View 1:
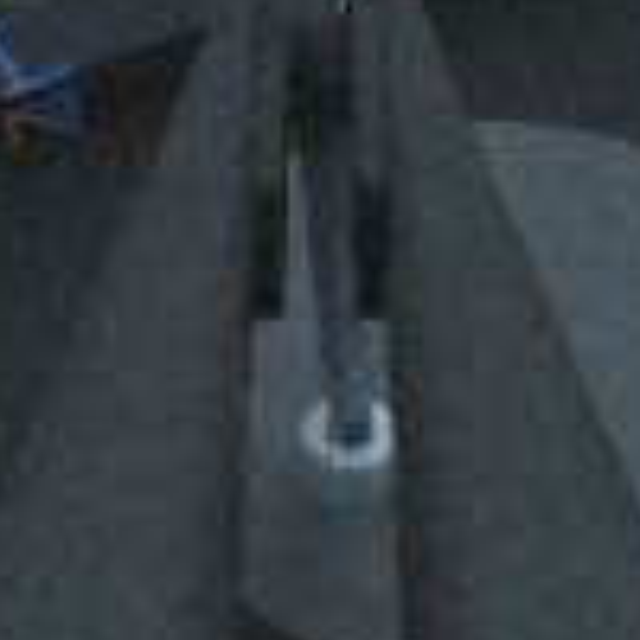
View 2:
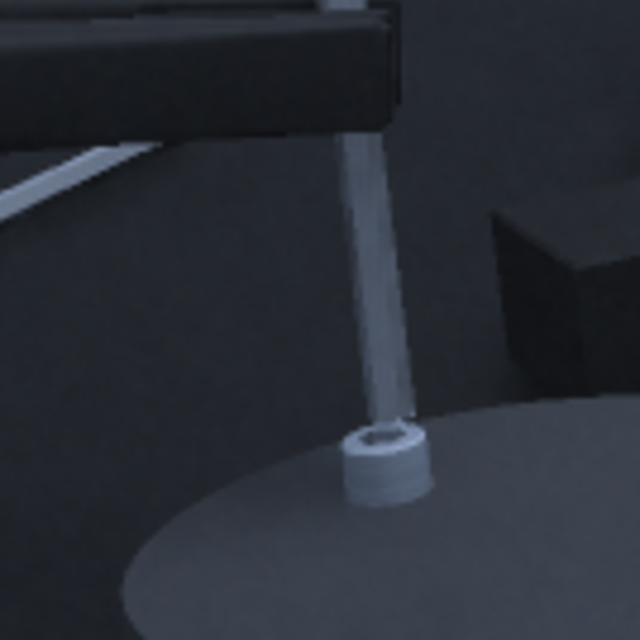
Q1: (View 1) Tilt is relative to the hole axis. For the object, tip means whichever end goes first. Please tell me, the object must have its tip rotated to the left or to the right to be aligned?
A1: To the left.
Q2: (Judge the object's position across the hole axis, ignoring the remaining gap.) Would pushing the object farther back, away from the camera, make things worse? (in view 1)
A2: Yes
